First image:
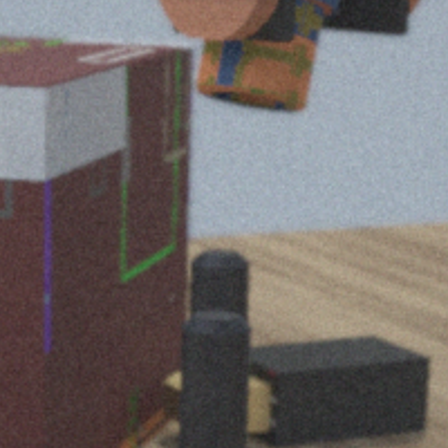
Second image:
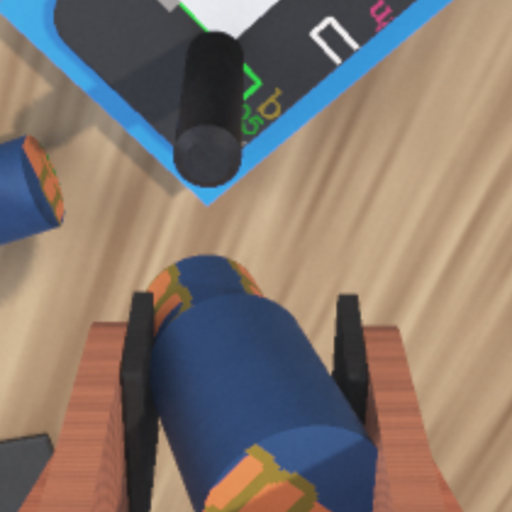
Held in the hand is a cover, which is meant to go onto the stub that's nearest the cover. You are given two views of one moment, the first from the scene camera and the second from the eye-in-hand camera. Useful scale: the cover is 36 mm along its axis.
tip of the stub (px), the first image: (216, 315)
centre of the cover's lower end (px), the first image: (250, 100)
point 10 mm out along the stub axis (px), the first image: (219, 240)
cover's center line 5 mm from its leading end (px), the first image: (257, 61)
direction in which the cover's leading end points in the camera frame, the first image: [-0.18, 0.98, 0.06]
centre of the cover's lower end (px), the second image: (199, 309)
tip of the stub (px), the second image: (207, 162)
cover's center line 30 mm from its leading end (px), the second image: (276, 463)
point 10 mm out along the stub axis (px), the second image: (204, 197)
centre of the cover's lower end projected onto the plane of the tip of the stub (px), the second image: (208, 193)
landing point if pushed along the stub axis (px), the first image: (242, 321)

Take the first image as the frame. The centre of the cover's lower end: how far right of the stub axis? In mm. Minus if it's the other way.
3.4

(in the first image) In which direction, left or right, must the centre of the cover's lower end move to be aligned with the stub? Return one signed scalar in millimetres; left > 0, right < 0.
3.4

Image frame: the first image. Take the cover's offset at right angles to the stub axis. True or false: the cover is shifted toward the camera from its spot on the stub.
True

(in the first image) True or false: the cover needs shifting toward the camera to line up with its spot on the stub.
False

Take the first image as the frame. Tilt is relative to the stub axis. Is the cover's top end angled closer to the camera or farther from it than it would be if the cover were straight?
It's angled farther from the camera.

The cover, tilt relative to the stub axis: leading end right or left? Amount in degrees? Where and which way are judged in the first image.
left, 9°

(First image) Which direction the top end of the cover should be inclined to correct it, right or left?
It should be inclined to the left.

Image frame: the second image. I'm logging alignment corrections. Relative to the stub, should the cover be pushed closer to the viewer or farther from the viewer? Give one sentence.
It should be pushed closer to the viewer.
